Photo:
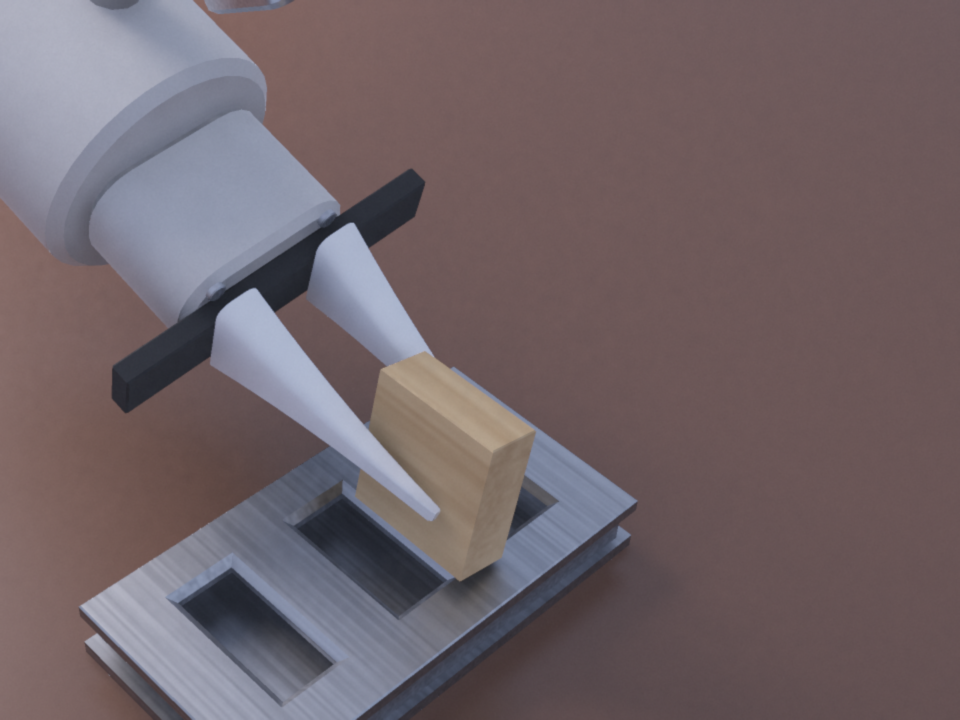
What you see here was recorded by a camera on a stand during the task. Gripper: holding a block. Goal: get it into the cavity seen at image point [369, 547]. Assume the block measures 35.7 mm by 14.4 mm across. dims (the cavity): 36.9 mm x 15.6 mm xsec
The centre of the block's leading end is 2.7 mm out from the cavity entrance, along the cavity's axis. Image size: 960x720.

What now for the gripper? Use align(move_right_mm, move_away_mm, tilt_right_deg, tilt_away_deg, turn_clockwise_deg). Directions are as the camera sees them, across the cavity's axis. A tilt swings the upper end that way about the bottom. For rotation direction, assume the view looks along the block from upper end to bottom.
align(-13.5, -4.5, -8, -9, 0)
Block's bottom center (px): (427, 527)
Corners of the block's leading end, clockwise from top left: (354, 497), (397, 476), (501, 558), (459, 582)
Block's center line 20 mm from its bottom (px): (442, 462)
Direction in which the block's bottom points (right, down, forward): [-0.20, 0.81, 0.55]
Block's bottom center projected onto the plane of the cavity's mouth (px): (426, 535)
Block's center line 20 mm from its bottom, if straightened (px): (431, 470)
